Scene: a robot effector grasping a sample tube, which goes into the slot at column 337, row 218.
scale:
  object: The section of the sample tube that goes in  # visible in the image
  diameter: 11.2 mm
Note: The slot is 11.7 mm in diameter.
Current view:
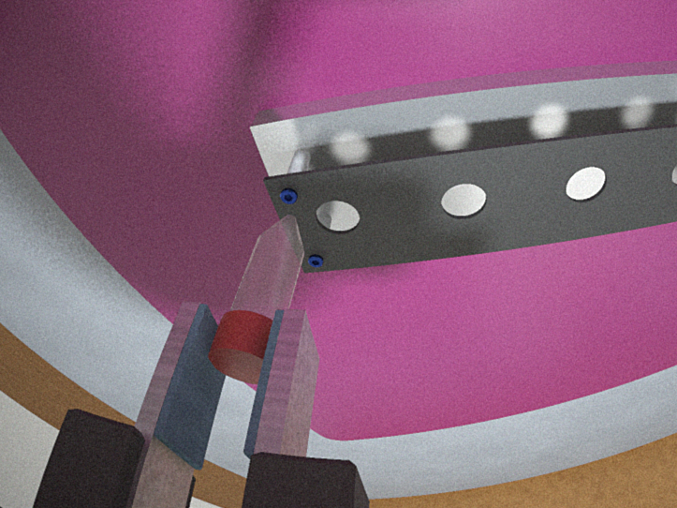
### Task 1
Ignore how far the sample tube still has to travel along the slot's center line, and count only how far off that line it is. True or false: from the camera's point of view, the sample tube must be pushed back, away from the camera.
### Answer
True

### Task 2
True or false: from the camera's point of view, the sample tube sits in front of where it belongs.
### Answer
True

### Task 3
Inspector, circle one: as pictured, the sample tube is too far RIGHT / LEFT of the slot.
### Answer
Left

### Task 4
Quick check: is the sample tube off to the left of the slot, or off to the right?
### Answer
It's off to the left.

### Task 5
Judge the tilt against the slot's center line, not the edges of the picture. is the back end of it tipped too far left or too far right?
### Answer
left

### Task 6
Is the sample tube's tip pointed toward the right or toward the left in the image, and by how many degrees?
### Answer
Toward the right, 2°

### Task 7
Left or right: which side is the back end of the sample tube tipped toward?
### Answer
Left
